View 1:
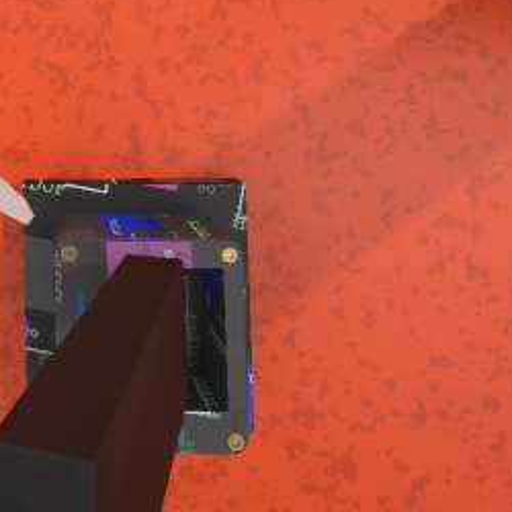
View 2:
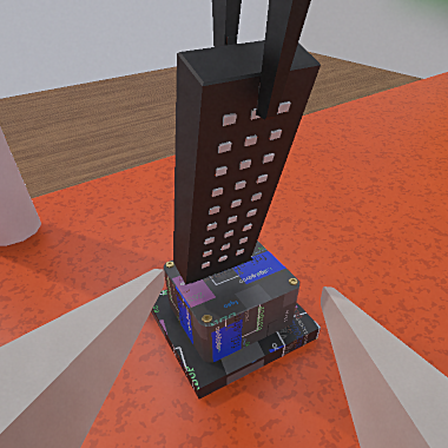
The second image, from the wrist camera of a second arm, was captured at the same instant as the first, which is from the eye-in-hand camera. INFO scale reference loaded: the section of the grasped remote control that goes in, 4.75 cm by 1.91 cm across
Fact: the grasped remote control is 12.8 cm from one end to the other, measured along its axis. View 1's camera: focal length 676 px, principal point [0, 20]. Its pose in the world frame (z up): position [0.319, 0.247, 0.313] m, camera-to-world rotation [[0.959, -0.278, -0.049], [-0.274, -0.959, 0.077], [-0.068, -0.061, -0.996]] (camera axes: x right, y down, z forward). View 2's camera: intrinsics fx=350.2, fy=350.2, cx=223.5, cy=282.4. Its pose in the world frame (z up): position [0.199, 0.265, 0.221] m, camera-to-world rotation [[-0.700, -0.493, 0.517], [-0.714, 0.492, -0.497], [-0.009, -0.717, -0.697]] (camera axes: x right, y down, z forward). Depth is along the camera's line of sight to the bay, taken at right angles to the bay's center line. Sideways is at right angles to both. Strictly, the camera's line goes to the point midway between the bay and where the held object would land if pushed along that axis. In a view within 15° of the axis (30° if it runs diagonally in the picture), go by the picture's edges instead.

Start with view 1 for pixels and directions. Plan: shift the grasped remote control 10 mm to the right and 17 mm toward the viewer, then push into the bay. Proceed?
No. That move goes the wrong way. Swing the grasped remote control's tail end 15.9 degrees to the right and 7.9 degrees away from the viewer, pivoting on its leading end. Shift the grasped remote control 10 mm to the right and 17 mm away from the viewer. Then slide it straight in.

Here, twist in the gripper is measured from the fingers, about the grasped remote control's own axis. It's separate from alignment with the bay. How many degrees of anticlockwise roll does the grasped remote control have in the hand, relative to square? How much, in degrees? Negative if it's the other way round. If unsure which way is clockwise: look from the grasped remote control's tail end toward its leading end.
-0.1
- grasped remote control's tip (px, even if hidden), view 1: [156, 326]
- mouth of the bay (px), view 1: [194, 338]
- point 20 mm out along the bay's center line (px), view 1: [207, 363]
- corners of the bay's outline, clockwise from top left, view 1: [160, 267], [223, 268], [228, 411], [165, 410]
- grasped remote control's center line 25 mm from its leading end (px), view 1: [144, 355]
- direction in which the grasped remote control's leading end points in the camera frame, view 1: [0.37, 0.06, 0.93]
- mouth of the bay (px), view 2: [216, 262]
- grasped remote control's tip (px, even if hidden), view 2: [212, 261]
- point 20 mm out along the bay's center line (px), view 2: [215, 240]
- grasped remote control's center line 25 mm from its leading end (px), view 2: [216, 238]
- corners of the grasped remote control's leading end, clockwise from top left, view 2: [174, 262], [236, 240], [248, 260], [186, 284]
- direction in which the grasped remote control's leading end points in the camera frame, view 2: [-0.13, 0.50, 0.86]
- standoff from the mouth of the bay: 18 mm
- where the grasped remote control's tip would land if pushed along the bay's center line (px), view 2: [213, 280]
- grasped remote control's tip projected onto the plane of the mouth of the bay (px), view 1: [148, 307]
